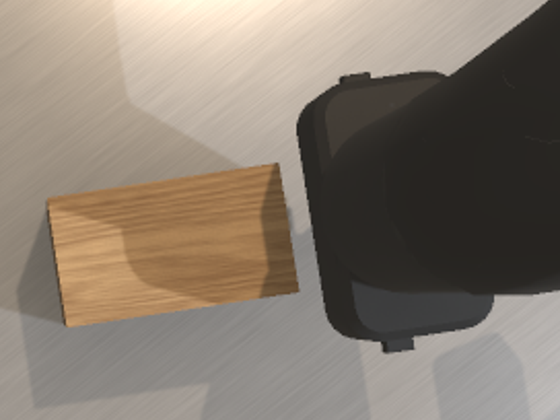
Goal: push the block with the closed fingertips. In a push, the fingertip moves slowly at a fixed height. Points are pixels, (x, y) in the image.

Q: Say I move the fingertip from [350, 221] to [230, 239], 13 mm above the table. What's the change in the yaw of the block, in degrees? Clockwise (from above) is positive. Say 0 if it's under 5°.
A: 0
